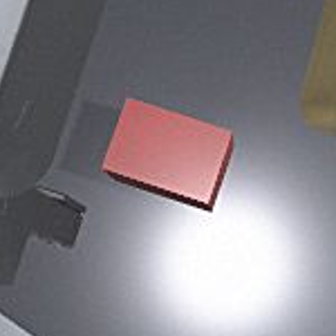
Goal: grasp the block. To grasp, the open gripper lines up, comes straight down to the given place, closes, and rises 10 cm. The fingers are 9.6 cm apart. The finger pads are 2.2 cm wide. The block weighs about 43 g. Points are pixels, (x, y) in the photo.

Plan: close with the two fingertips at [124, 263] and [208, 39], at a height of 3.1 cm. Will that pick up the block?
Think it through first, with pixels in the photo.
Way in: clear.
The fingers overlap it by 0.6 cm from their tips.
Width at the pads: 2.9 cm
Once gripped, the pads press on it head-on.
Weight: about 43 g
Center of mass: [171, 157], 0.1 cm horizontally from the middle of where it's gripped
The pads can hold that.
Answer: Yes
